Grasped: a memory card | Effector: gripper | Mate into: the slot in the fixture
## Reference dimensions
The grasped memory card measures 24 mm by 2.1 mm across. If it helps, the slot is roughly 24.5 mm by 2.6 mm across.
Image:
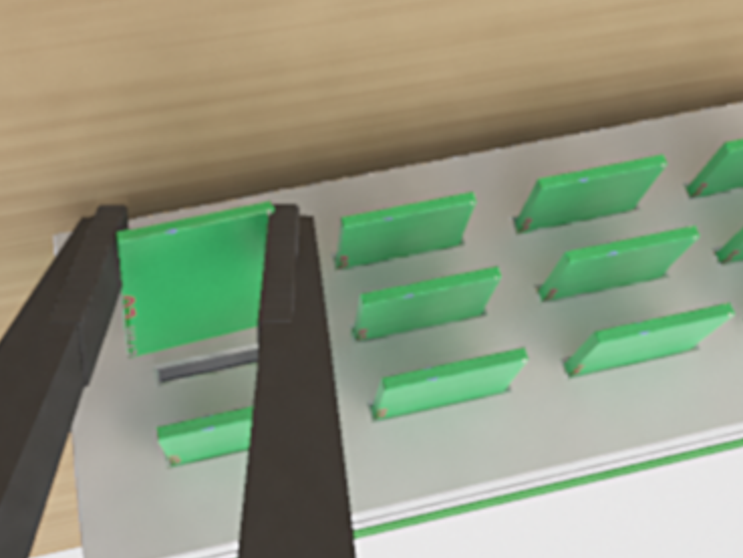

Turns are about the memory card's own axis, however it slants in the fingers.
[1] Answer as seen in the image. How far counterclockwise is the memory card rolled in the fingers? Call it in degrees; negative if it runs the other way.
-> 19.5
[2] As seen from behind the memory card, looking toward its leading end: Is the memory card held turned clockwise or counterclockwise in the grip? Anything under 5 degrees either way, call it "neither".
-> Counterclockwise
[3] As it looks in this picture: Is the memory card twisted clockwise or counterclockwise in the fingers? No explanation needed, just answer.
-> Counterclockwise
